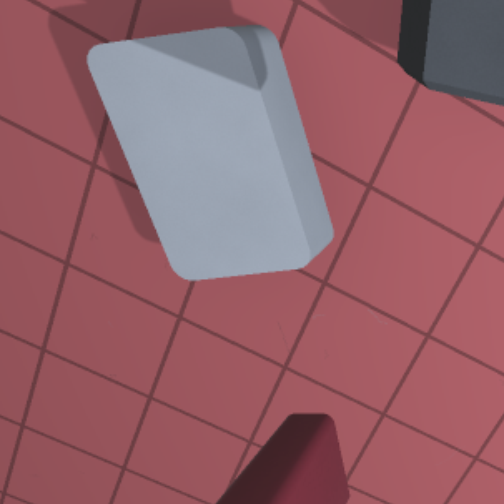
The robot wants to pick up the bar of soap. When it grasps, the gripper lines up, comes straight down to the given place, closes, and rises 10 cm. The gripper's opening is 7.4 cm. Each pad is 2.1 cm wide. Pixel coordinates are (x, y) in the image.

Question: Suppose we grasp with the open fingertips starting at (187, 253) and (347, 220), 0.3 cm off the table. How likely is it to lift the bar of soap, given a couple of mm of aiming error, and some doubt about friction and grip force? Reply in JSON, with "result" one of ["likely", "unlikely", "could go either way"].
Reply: {"result": "likely"}
